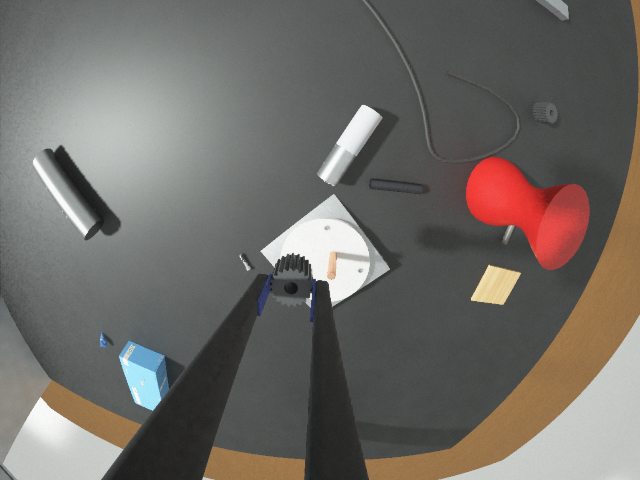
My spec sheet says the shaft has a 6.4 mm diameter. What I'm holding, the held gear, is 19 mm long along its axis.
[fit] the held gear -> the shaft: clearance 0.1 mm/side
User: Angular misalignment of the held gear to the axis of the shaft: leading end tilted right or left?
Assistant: left
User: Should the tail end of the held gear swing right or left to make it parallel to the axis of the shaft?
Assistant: left
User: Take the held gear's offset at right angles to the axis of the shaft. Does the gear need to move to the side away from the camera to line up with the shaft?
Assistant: Yes
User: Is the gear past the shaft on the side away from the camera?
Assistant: No
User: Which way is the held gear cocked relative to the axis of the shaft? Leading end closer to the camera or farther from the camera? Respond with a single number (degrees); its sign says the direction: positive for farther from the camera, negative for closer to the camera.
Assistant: 0
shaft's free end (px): (331, 276)
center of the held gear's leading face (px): (293, 270)
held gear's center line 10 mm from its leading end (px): (292, 279)
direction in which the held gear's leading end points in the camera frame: [-0.02, -0.35, 0.94]
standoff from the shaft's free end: 40.7 mm
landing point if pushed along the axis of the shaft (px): (303, 246)
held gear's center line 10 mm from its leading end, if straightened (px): (289, 278)
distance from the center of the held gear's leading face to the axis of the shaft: 28.7 mm
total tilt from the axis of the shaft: 7°
